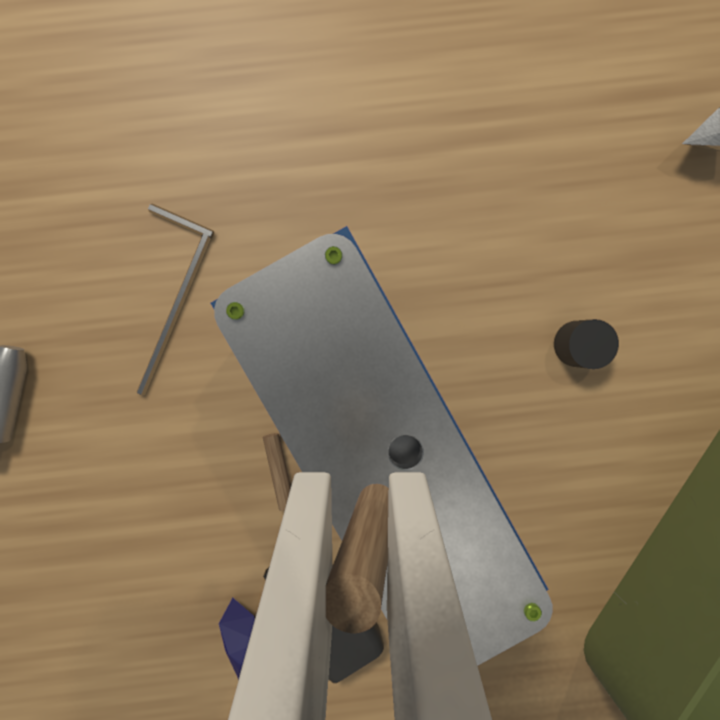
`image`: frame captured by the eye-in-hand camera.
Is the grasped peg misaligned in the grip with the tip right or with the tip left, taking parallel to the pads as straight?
right
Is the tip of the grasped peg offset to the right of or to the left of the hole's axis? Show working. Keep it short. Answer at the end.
Tip at (377, 502), hole at (405, 452)
Gap along the axis ≈ 31.1 mm
Pushed straight in, it lands at (370, 456)
Its miss has a component of 35.2 px left
Scale that way ≈ 4.13 px/mm
Offset = 35.2 / 4.13 = 8.5 mm
Answer: left
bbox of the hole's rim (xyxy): [388, 435, 422, 469]
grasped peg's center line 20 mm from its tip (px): (363, 556)
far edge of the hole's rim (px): (410, 468)
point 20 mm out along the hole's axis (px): (417, 477)
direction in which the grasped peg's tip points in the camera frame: [0.13, -0.05, 0.99]
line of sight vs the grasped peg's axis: 21°
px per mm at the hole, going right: 4.1
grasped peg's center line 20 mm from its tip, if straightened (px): (385, 556)
